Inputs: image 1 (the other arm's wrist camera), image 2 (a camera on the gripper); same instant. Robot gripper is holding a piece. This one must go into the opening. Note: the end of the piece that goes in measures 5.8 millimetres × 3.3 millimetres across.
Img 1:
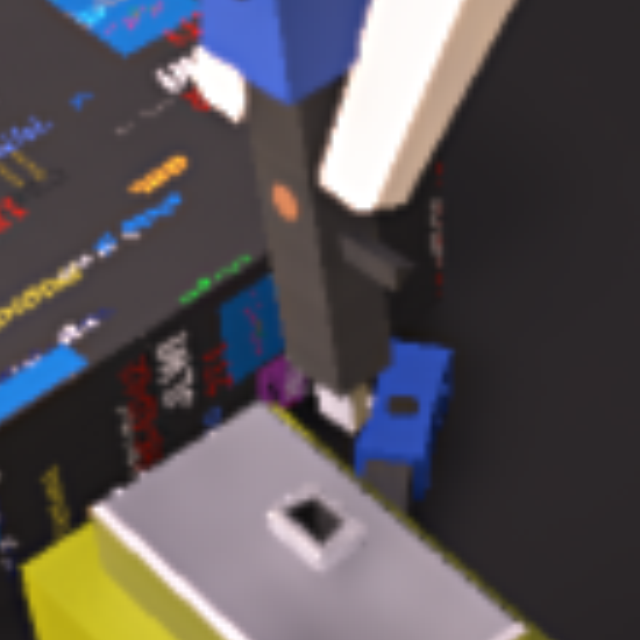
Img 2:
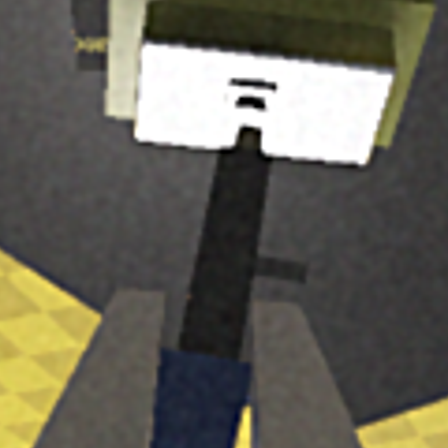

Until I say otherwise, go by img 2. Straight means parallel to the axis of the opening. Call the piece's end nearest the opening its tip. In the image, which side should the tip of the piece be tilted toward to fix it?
Left
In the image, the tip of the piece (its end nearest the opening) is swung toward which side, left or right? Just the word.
right
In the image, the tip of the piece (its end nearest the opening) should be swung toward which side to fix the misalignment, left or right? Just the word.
left
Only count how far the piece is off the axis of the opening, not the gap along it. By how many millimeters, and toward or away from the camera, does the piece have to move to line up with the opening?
6.1 mm away from the camera.
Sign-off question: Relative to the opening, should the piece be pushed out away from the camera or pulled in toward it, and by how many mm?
Out away from the camera, 6.1 mm
